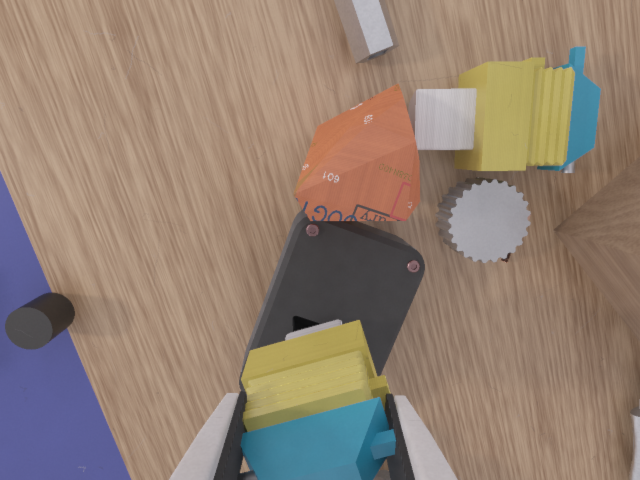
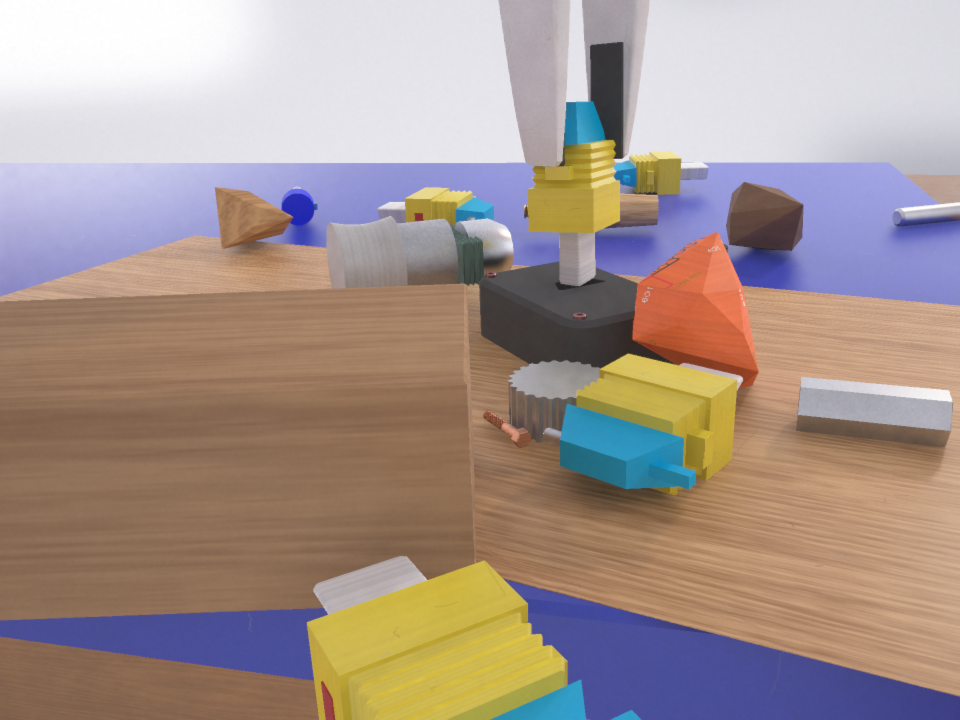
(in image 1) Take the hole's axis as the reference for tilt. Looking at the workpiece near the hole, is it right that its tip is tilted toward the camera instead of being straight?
Yes

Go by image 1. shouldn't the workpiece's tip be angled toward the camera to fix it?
no

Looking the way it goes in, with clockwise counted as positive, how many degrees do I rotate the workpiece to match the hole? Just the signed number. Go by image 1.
+38

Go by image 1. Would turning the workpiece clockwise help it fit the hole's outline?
Yes.

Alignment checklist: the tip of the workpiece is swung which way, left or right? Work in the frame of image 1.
right

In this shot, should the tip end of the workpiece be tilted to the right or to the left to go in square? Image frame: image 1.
It should be tilted to the left.

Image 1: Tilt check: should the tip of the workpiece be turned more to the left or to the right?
left
